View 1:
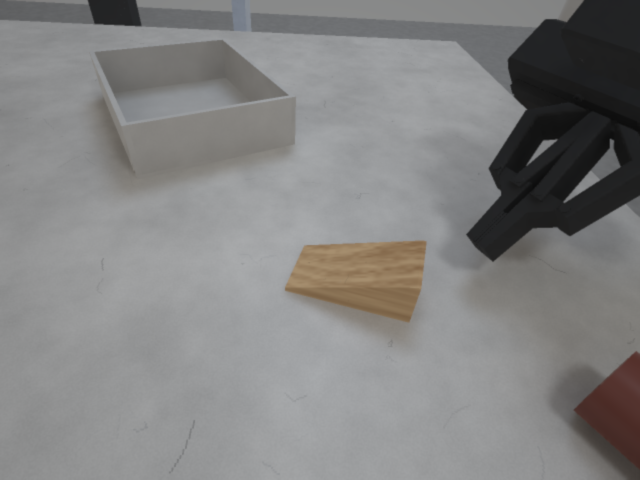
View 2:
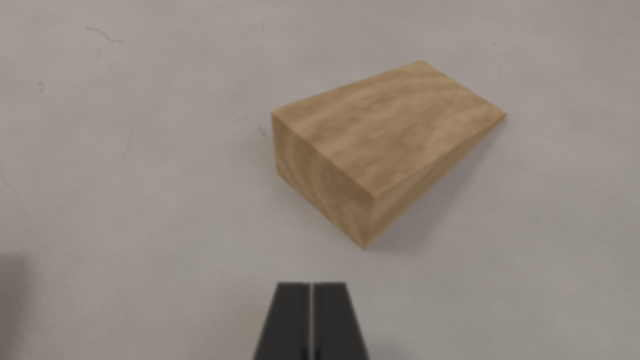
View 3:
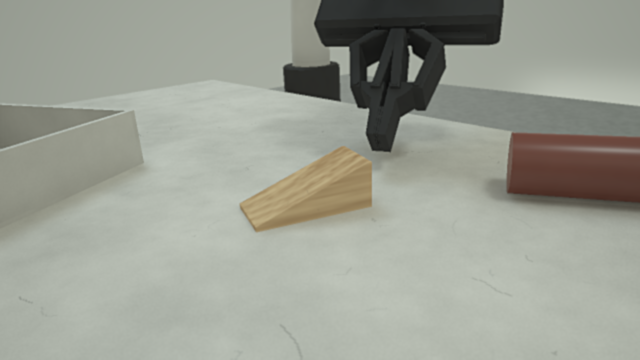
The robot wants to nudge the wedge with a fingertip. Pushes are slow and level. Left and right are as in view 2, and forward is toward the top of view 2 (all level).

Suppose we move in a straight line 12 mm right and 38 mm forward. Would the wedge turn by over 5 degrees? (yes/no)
no

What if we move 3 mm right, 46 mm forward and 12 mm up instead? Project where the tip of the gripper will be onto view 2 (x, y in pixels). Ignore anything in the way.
(324, 122)

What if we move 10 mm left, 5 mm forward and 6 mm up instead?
(259, 299)

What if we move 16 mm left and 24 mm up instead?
(208, 290)

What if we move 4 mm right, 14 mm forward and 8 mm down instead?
(329, 283)
